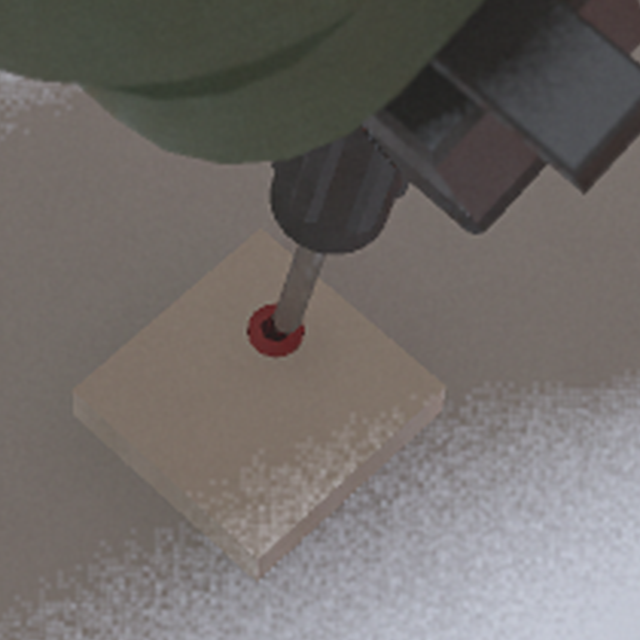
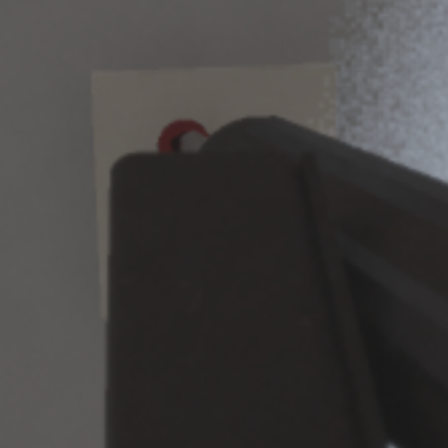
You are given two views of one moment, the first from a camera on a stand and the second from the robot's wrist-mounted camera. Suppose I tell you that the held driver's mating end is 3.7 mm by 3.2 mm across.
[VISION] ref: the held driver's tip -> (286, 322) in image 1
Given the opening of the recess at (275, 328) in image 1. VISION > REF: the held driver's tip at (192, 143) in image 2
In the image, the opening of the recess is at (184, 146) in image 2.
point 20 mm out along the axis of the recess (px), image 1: (281, 250)
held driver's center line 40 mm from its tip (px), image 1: (337, 179)
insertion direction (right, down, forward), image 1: [-0.01, 0.50, 0.86]
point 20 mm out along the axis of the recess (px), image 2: (193, 173)
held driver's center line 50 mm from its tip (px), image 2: (296, 213)
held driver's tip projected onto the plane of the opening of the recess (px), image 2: (191, 140)
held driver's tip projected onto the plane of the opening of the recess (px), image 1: (285, 329)
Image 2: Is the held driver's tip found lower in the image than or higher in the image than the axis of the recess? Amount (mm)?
higher, 1 mm
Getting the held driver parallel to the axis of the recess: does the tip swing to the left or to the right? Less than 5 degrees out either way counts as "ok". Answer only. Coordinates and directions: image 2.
right
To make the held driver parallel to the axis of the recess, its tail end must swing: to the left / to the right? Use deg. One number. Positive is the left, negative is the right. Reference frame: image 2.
7
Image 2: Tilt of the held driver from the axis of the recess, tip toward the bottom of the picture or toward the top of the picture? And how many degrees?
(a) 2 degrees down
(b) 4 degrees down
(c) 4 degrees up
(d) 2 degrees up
a
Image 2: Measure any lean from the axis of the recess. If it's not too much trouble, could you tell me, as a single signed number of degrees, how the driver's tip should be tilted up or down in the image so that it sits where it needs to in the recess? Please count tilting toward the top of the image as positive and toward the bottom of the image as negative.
+2°
